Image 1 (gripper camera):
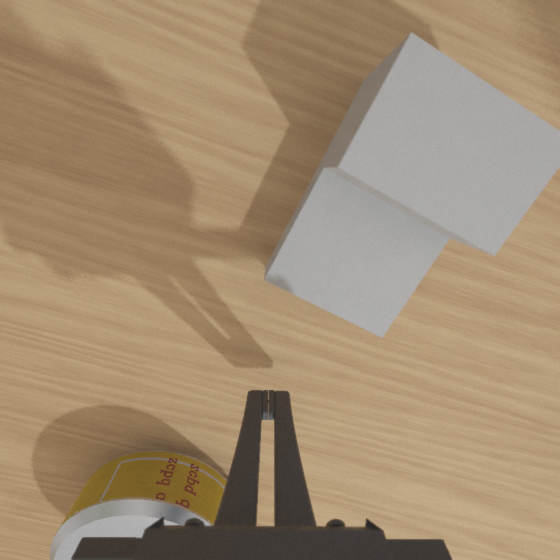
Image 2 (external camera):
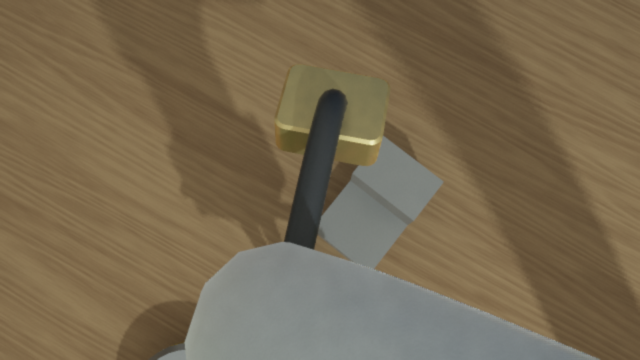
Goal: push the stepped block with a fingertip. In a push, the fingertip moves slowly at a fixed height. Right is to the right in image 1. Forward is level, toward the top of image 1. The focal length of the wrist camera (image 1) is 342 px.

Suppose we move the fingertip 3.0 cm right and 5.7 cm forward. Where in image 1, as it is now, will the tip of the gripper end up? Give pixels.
(341, 271)

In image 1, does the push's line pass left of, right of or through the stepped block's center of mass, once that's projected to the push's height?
Through it

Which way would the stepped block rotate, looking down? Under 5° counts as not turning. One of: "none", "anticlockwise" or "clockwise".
none

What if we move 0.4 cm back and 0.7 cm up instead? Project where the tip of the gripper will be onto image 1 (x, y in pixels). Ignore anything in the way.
(268, 411)
